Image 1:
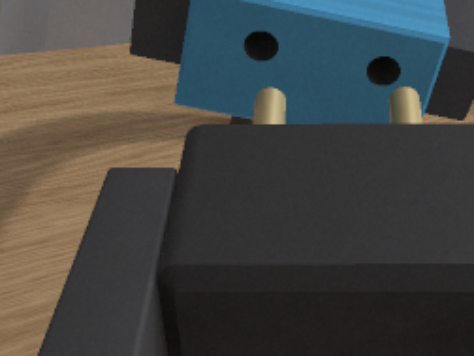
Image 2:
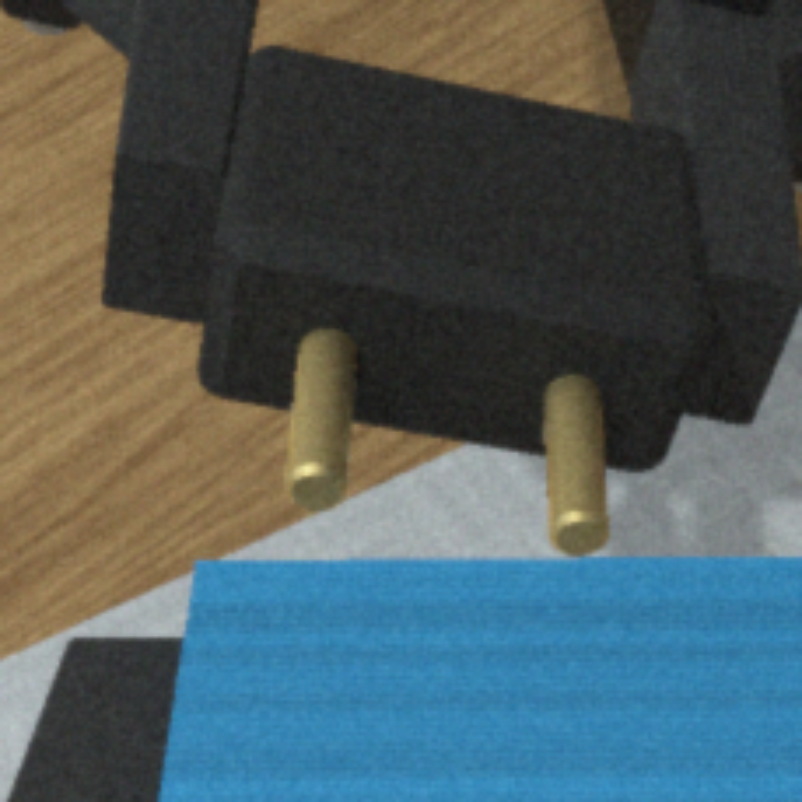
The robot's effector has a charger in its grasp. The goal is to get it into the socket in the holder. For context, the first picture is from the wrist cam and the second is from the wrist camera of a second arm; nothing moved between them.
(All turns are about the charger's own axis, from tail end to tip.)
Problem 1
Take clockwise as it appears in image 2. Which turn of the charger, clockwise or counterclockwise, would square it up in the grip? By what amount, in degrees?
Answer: 0 deg
